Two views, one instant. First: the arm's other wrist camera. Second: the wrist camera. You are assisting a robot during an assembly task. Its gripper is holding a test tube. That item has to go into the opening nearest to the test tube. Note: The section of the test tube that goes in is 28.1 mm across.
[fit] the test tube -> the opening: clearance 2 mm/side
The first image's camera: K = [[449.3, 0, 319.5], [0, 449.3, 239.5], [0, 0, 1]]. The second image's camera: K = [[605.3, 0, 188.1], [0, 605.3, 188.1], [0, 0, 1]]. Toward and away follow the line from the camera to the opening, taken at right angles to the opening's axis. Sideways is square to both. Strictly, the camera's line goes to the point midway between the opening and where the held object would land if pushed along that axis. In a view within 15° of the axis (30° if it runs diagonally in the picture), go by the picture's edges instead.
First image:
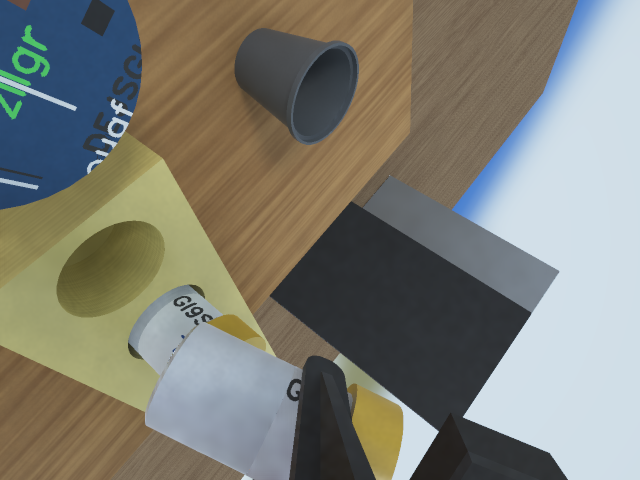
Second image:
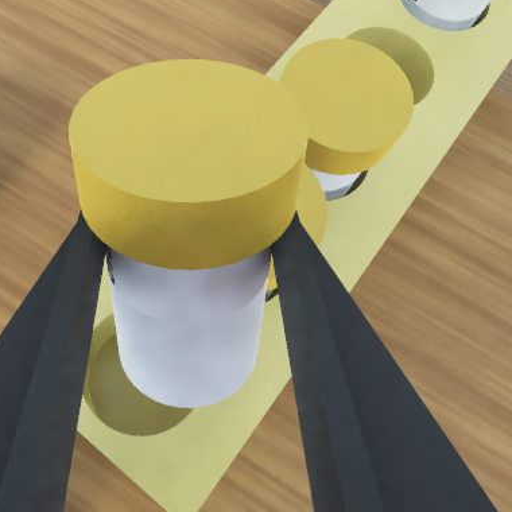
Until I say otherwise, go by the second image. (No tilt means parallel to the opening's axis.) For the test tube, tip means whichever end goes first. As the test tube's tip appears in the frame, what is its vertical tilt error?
Tip tilted down
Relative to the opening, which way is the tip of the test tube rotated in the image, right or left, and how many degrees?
Right, 2 degrees
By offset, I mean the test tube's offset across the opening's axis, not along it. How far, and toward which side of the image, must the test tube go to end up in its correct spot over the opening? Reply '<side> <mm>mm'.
left 9.9mm
